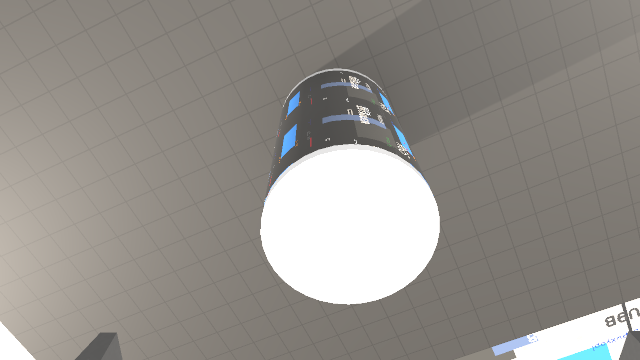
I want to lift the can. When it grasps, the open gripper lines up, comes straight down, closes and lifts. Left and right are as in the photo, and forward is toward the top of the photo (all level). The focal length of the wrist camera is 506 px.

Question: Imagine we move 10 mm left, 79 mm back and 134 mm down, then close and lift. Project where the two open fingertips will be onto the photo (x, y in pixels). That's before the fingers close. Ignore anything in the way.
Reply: (225, 271) and (402, 271)

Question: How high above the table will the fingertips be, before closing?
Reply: 84 mm

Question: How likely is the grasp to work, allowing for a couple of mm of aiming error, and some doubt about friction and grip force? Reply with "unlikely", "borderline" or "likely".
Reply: unlikely

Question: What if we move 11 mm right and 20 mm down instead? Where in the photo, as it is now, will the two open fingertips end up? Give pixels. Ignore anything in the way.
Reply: (207, 280) and (620, 280)

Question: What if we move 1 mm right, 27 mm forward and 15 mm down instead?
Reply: (131, 170) and (619, 170)

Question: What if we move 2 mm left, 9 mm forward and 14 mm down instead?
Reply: (130, 260) and (585, 260)

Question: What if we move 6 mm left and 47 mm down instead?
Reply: (163, 214) and (496, 214)
